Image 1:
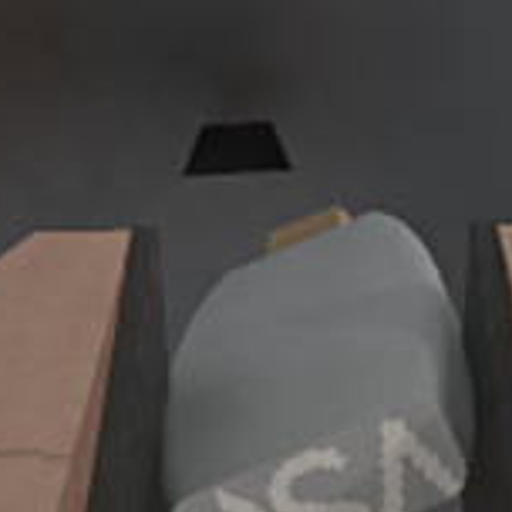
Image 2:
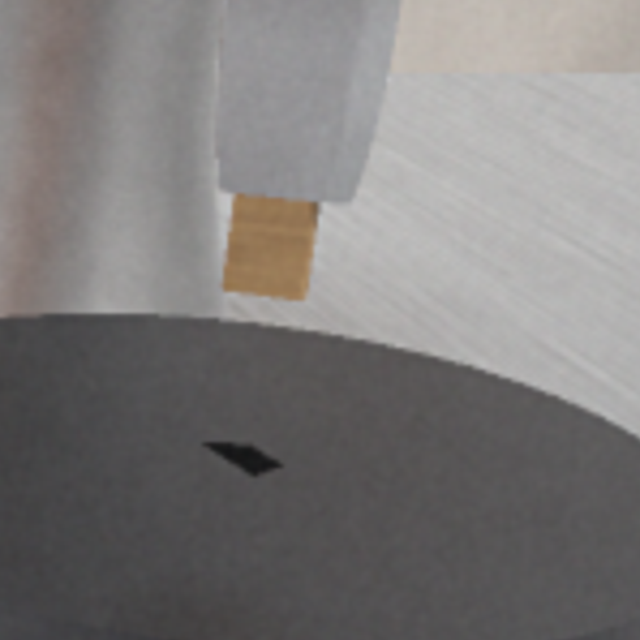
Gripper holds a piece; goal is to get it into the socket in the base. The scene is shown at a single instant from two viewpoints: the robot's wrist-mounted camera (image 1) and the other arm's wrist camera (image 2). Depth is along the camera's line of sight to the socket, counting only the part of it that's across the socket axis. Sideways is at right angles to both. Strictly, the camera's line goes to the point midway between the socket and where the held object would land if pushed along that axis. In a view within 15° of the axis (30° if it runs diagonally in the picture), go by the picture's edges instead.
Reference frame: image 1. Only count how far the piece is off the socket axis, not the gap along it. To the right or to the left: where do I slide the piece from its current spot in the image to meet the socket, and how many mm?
To the left, 2 mm

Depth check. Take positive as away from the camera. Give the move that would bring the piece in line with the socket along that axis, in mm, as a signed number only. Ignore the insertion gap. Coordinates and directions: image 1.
-3

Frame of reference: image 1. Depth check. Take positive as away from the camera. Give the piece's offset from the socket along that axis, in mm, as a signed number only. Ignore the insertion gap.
+3

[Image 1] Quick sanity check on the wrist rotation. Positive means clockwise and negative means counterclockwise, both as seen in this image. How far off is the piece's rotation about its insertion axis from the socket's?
-22°

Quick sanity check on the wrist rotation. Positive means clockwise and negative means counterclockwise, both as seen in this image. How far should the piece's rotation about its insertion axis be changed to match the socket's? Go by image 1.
22°

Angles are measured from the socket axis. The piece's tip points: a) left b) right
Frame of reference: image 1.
b

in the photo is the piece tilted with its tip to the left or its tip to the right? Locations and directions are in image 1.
right

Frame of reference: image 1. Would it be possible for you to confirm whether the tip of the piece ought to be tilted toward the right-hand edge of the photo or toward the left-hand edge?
It ought to be tilted toward the left-hand edge.

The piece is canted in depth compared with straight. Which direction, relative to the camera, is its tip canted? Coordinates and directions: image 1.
Away from the camera

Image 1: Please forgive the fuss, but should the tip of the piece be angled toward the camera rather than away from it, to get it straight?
Yes
